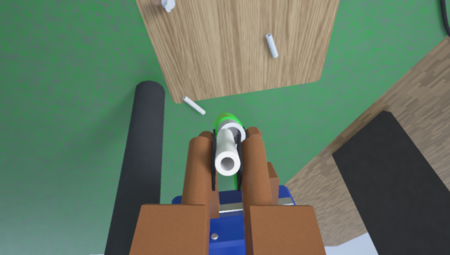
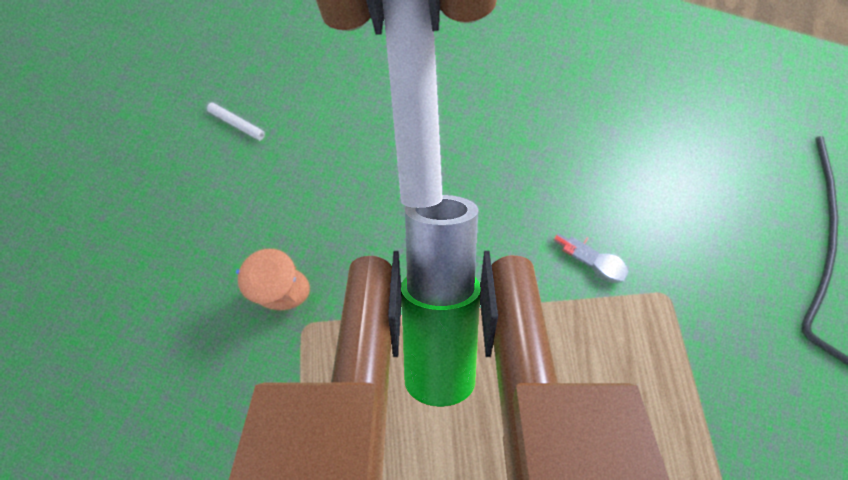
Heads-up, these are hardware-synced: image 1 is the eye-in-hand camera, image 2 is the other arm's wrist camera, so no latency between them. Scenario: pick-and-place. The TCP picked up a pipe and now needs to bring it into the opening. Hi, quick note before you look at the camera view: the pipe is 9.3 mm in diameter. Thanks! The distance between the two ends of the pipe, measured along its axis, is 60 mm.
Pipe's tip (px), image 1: (225, 136)
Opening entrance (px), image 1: (232, 136)
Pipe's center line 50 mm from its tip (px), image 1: (226, 156)
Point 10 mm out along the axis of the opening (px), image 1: (233, 139)
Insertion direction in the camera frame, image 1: [-0.07, -0.15, 0.99]
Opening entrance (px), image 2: (441, 208)
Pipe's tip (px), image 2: (421, 199)
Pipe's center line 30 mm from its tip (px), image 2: (411, 56)
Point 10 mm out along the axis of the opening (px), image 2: (441, 165)
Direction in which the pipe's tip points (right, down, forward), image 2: [0.06, 0.89, 0.44]
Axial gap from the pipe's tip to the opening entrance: 2 mm
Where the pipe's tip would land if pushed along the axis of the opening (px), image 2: (421, 207)
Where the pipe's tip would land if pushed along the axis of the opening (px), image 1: (224, 135)

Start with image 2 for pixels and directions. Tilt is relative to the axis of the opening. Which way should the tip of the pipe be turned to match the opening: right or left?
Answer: Left

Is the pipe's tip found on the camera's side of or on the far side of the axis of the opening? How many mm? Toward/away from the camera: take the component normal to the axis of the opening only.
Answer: Far side, 1 mm

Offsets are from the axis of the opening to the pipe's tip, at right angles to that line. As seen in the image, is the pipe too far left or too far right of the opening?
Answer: Too far left

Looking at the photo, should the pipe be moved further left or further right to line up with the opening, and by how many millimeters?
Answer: Further right, 4 mm

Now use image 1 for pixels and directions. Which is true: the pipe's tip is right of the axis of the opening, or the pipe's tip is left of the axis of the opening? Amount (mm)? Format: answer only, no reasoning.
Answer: Left, 4 mm

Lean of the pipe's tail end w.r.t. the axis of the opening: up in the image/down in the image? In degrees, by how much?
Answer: Up, 0.9°

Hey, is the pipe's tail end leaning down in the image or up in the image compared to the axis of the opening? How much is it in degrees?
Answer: Up, 0.9°
